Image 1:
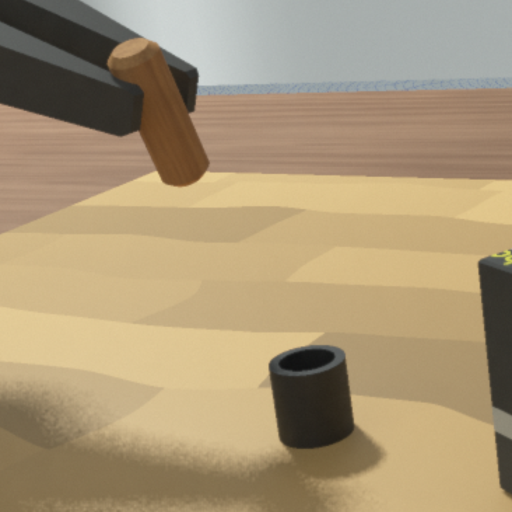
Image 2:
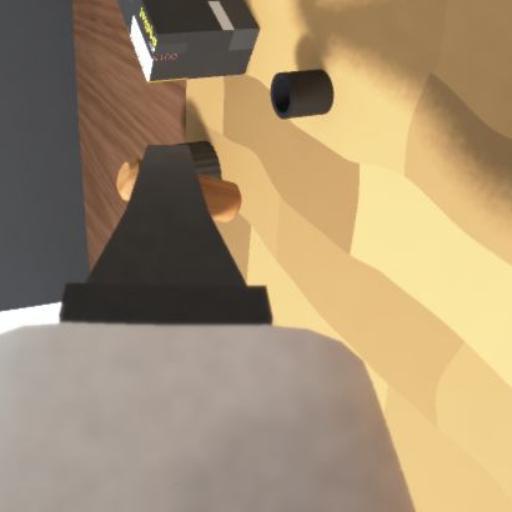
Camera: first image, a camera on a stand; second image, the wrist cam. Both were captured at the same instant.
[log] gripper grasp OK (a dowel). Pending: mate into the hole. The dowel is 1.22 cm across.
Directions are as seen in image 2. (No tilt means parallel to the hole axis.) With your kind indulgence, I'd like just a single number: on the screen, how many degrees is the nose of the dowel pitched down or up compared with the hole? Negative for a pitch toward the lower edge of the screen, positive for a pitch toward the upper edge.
-20°
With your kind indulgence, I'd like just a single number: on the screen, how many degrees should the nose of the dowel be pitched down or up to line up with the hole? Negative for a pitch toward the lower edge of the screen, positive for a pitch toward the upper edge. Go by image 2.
+20°
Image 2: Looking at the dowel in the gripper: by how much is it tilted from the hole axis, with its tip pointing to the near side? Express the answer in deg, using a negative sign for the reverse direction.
-8
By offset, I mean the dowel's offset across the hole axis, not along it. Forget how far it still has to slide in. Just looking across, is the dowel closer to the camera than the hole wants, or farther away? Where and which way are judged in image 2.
closer
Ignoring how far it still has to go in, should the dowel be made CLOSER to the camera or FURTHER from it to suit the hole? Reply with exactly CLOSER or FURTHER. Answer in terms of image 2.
FURTHER
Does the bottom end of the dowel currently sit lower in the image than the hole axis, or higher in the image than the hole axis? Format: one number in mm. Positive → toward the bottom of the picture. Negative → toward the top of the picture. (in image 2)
33.1
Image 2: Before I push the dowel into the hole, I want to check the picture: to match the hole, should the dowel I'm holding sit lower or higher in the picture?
higher
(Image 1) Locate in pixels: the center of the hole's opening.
(306, 359)
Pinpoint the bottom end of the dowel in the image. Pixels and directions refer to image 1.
(188, 176)
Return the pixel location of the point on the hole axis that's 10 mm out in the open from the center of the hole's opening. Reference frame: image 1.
(301, 317)
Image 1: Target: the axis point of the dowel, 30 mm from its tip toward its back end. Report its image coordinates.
(140, 71)
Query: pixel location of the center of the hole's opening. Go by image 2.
(281, 95)
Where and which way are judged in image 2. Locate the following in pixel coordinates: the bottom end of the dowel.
(233, 203)
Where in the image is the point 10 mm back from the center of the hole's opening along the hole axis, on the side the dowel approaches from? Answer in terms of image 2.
(257, 98)
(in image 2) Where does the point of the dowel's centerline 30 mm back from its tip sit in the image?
(143, 182)
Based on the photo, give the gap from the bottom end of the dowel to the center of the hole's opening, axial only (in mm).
36.4 mm
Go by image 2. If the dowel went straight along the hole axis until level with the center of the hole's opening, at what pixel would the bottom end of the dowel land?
(335, 185)
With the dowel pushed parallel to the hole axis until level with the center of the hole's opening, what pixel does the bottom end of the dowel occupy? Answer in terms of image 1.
(210, 317)
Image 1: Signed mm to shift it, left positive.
-20.5 mm
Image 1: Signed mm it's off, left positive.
20.5 mm
